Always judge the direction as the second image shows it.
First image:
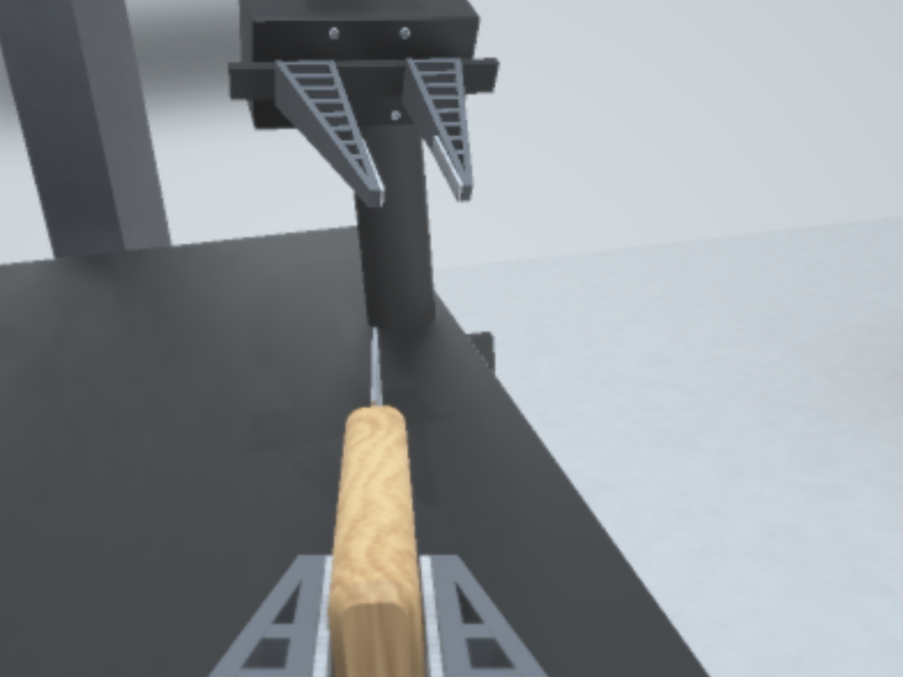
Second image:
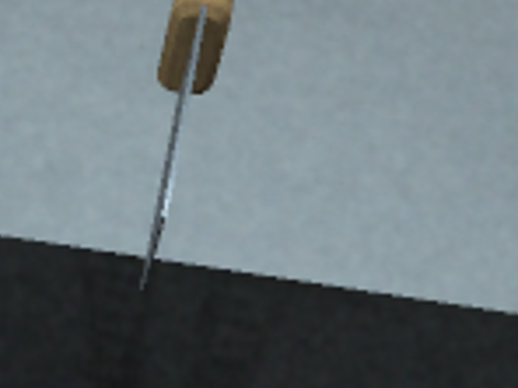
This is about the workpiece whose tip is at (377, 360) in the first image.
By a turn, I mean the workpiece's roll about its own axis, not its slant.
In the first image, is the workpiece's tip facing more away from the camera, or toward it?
away
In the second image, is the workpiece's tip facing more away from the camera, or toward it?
toward
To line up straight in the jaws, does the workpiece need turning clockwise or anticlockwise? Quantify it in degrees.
anticlockwise, 4°
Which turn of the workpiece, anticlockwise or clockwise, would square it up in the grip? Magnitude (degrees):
anticlockwise, 4°
